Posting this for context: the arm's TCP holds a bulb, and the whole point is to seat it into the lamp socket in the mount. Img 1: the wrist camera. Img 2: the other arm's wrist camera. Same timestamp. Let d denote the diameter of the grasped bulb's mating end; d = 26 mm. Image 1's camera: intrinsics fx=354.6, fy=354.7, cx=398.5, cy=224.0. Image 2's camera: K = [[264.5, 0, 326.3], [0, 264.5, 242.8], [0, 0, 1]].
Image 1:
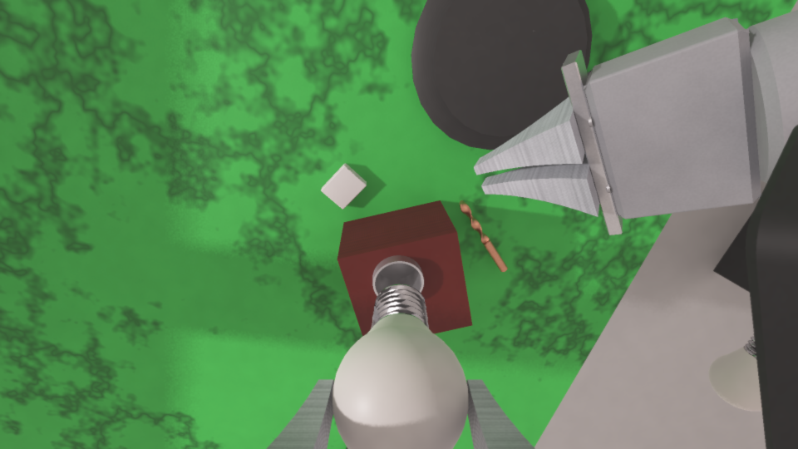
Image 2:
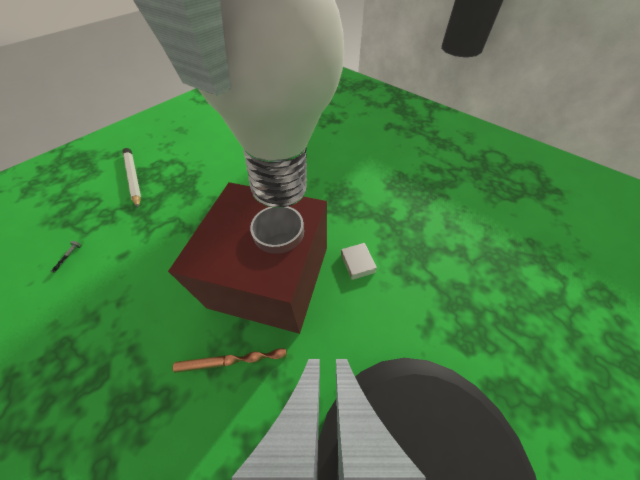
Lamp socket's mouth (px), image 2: (277, 224)
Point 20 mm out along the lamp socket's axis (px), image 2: (270, 200)
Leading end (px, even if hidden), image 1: (399, 305)

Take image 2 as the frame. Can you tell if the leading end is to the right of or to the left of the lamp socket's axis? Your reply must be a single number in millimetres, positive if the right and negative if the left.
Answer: 5
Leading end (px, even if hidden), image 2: (279, 189)
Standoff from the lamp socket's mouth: 28 mm
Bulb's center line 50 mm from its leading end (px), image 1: (400, 382)

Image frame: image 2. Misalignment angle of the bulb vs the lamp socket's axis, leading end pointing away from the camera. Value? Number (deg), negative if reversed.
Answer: -1
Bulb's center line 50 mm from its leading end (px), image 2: (268, 71)
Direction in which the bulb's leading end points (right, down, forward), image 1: [0.00, -0.35, 0.94]
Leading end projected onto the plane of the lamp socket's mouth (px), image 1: (396, 275)

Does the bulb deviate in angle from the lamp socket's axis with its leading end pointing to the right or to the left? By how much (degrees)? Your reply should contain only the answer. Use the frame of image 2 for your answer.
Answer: Left, 5°

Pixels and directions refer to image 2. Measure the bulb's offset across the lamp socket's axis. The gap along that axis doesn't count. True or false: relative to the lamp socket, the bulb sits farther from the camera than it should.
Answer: False
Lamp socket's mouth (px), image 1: (398, 283)
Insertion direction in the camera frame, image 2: [0.00, 0.57, 0.82]
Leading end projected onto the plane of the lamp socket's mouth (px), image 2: (286, 226)
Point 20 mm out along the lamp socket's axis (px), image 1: (401, 304)

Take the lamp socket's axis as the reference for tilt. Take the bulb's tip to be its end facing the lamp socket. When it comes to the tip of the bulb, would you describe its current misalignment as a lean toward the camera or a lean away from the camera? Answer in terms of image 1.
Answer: Away

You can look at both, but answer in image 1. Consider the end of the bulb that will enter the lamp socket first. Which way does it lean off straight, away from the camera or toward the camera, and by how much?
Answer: Away from the camera, 3°

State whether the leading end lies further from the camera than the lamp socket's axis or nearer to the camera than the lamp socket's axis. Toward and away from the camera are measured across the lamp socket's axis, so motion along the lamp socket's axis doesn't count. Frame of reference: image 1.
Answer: Nearer
